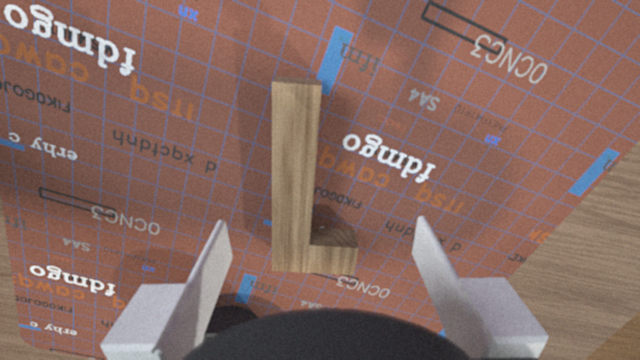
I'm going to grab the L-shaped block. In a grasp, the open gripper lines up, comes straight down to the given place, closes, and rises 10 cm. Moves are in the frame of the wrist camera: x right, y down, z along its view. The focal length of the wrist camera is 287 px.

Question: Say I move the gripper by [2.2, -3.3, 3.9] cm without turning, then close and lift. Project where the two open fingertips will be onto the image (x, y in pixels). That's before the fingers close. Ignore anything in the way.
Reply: [291, 164] and [430, 161]

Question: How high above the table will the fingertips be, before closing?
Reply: 1.2 cm

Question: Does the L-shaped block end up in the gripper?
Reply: No.

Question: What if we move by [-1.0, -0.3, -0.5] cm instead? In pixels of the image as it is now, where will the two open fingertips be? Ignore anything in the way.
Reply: [199, 234] and [392, 230]

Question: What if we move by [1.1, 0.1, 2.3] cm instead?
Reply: [265, 232] and [419, 228]

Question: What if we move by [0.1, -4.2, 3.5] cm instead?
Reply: [252, 148] and [395, 145]
